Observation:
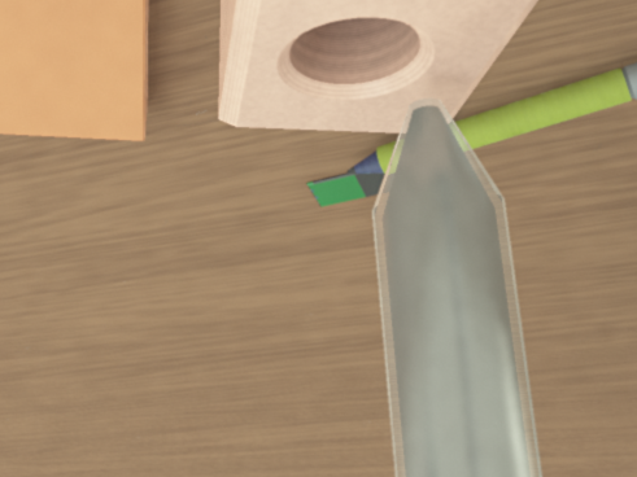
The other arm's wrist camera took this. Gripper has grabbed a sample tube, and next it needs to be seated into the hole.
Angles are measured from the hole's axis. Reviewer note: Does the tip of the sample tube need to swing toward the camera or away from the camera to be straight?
The tip needs to swing 7° away from the camera.

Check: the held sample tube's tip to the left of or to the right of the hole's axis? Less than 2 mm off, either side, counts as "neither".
Right

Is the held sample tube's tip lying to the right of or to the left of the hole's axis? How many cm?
Right, 0.7 cm

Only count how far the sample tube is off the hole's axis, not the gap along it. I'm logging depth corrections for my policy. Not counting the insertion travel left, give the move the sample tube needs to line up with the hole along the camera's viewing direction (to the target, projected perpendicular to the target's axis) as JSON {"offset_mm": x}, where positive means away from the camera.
{"offset_mm": -4}

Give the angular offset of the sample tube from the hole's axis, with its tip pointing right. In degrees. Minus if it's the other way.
-1

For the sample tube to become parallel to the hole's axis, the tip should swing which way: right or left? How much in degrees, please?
Right, 1°
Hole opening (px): (354, 62)
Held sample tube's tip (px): (425, 104)
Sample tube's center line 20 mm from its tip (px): (444, 276)
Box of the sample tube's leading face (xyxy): [409, 98, 441, 109]
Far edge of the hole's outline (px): (358, 93)
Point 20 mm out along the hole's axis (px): (362, 225)
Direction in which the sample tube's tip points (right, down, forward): [0.00, -0.96, 0.27]
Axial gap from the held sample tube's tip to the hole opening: 0.4 cm
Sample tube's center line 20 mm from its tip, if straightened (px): (440, 271)
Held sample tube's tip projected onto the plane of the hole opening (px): (422, 72)
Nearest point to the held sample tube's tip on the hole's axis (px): (355, 94)
